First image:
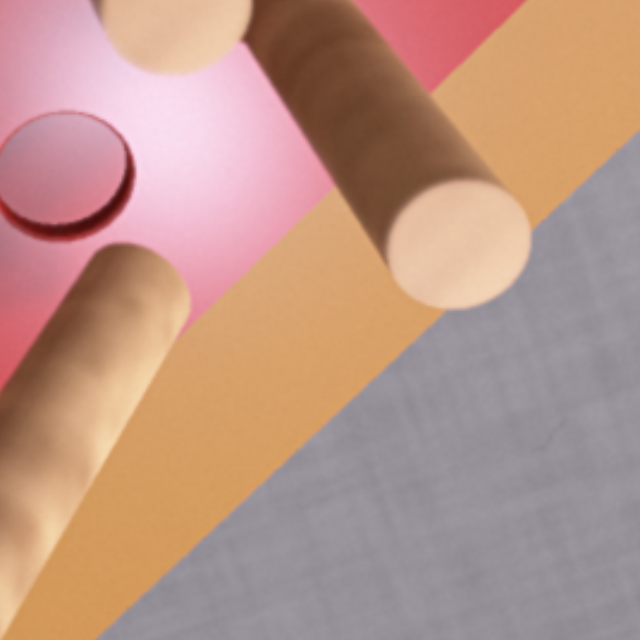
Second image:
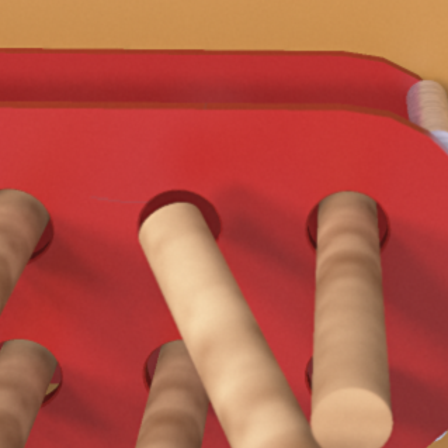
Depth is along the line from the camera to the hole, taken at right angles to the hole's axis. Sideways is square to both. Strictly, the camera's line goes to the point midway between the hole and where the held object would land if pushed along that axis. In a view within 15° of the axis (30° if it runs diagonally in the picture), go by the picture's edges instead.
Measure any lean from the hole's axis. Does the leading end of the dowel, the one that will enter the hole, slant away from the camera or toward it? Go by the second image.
toward
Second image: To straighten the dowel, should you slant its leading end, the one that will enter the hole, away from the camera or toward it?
away
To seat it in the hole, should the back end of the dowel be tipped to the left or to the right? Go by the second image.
left
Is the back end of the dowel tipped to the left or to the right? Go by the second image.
right
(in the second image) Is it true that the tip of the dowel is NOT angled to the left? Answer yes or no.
no
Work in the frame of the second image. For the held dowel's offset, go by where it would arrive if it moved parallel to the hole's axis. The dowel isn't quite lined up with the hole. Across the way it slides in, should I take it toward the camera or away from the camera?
away
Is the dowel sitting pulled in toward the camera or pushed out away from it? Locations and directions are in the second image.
Pulled in toward the camera, 4.4 mm.
